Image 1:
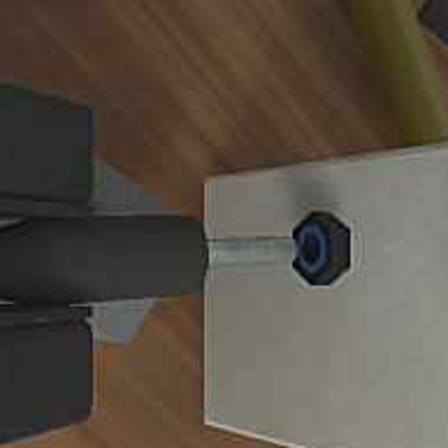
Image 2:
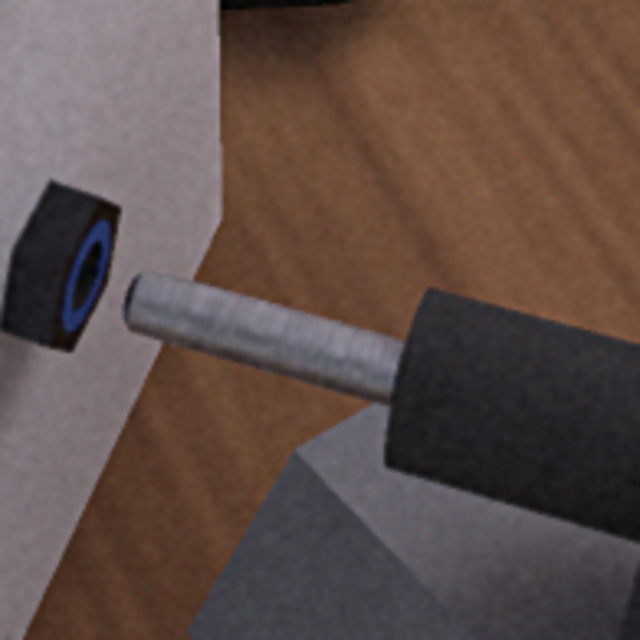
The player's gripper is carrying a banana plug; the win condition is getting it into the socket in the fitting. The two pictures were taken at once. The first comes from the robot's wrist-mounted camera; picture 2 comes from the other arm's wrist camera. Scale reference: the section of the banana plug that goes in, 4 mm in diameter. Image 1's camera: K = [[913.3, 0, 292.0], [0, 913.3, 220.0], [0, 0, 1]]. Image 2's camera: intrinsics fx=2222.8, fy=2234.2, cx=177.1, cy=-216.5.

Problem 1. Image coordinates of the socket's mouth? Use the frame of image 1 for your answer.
(311, 248)

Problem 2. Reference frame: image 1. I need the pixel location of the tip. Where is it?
(291, 249)

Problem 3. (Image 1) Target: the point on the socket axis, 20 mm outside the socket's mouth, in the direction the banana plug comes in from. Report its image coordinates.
(193, 248)

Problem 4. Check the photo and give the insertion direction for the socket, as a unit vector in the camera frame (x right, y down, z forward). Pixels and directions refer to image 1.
[0.81, 0.02, 0.59]

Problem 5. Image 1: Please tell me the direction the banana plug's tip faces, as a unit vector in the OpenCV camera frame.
[0.78, -0.02, 0.62]

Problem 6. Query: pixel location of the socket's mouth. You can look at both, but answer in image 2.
(86, 276)

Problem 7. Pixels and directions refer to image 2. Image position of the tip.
(131, 297)

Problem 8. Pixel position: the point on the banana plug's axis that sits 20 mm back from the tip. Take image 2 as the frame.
(441, 386)

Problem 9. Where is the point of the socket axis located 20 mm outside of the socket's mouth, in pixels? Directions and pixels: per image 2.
(390, 382)

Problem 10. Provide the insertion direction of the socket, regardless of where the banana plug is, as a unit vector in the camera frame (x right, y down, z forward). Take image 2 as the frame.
[-0.92, -0.25, 0.29]

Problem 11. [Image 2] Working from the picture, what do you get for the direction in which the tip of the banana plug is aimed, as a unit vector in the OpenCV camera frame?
[-0.94, -0.20, 0.29]

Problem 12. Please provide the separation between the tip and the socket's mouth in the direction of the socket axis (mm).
2.9

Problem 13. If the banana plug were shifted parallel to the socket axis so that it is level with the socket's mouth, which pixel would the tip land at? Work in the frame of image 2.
(88, 283)

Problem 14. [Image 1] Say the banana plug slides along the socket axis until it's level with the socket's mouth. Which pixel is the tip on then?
(307, 249)

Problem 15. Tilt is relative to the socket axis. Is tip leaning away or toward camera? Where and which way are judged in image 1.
away

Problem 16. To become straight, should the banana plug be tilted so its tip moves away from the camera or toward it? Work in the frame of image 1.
It should be tilted so its tip moves toward the camera.

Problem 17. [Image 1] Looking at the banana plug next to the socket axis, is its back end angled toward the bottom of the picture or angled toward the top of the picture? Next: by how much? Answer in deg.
2 deg down

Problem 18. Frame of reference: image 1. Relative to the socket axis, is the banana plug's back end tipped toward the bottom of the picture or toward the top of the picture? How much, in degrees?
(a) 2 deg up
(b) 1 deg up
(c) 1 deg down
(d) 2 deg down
d

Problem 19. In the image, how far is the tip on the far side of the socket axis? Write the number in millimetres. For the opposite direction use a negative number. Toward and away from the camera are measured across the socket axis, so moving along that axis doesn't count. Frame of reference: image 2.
0.9

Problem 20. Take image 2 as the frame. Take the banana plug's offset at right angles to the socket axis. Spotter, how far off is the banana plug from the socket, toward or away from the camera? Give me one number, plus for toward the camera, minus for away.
-0.9 mm
